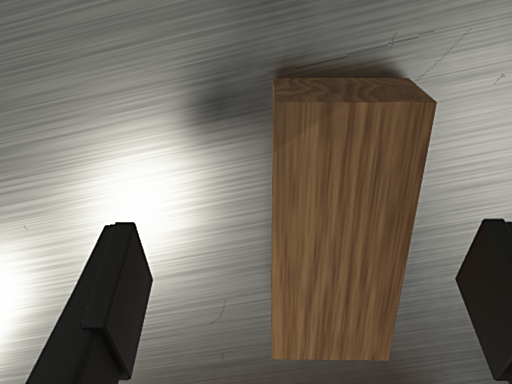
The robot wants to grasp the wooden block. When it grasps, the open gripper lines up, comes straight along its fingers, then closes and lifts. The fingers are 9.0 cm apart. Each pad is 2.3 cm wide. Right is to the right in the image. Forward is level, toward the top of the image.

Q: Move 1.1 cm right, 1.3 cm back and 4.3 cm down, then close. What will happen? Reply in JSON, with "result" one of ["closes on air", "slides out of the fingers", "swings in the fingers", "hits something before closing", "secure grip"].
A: {"result": "secure grip"}

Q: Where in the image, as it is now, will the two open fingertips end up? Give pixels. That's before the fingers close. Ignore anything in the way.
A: [204, 212] and [441, 210]
